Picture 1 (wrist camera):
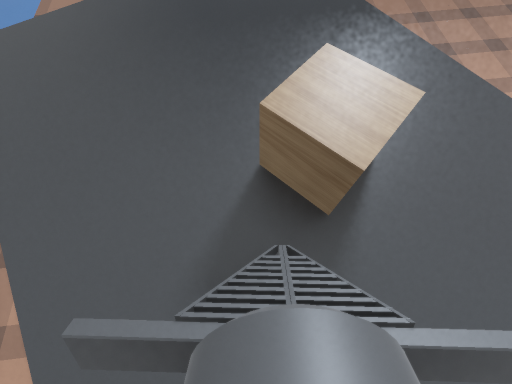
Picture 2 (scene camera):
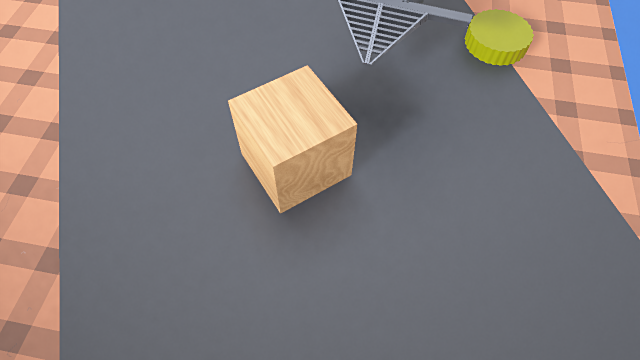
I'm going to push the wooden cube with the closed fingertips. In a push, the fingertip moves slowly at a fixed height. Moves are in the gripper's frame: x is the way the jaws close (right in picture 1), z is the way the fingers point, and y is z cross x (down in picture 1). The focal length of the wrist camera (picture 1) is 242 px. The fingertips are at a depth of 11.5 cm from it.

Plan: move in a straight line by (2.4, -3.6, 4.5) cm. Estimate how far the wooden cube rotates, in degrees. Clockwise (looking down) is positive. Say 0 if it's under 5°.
0

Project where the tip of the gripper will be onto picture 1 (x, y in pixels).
(322, 147)

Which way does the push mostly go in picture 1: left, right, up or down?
up
